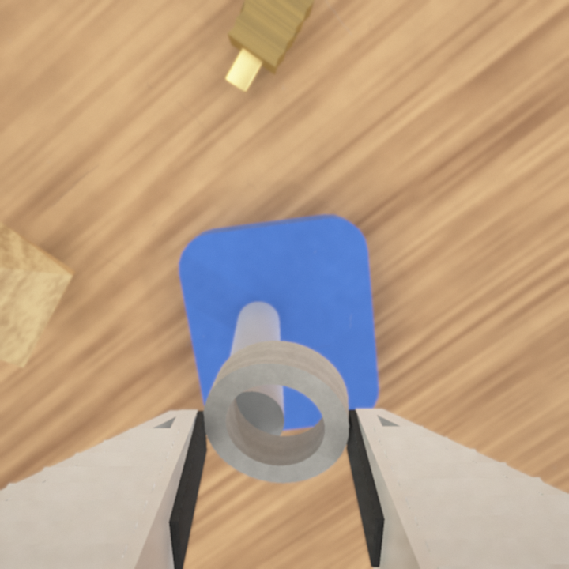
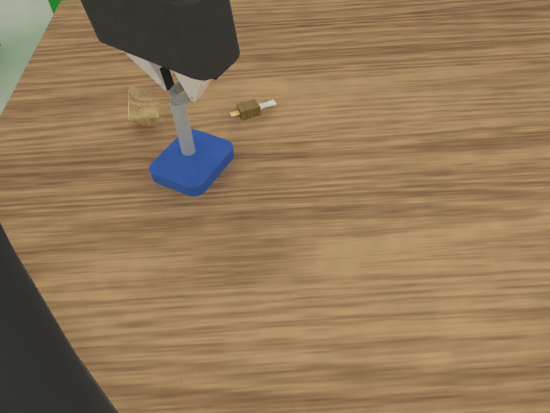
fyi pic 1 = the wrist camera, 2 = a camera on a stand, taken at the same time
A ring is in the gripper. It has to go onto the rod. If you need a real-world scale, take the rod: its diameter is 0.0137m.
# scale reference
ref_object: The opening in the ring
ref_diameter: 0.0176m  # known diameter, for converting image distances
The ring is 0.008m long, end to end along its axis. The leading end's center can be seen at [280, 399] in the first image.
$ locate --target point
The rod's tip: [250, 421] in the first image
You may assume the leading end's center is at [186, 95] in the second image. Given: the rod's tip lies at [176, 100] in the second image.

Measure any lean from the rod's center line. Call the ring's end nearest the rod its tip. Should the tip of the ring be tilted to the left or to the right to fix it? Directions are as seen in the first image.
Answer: The tip should be tilted to the left.
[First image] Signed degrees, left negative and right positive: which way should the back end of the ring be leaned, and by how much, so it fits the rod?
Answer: +8°
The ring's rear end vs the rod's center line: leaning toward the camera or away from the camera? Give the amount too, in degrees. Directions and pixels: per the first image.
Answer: Away, 8°
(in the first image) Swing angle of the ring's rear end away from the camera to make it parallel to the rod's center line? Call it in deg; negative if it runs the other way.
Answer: -8
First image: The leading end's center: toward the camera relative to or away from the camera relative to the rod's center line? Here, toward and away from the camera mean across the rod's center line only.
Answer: Toward
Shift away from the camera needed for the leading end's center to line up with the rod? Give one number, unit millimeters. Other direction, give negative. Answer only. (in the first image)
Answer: 7
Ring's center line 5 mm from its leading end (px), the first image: [277, 415]
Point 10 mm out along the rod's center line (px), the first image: [248, 451]
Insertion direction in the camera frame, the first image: [-0.03, -0.25, 0.97]
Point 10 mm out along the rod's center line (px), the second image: [174, 91]
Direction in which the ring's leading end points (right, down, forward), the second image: [0.22, 0.63, 0.74]
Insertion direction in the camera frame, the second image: [0.03, 0.66, 0.75]
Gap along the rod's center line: 4 mm
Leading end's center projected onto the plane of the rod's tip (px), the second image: [187, 98]
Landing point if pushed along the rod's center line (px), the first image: [280, 389]
